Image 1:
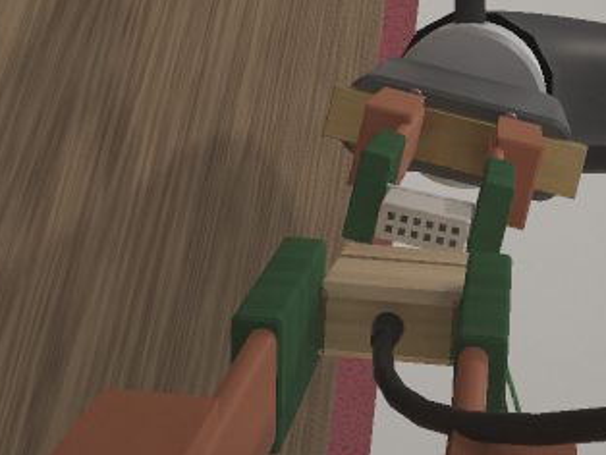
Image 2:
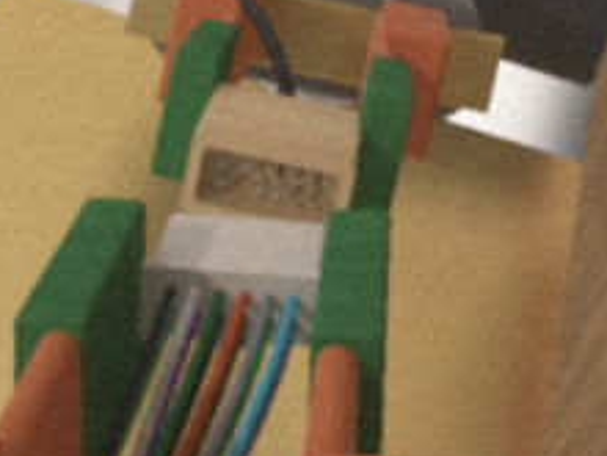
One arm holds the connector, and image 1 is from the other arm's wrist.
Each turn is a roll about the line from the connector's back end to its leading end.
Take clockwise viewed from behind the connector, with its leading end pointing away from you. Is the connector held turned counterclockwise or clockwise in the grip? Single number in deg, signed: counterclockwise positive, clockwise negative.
-2
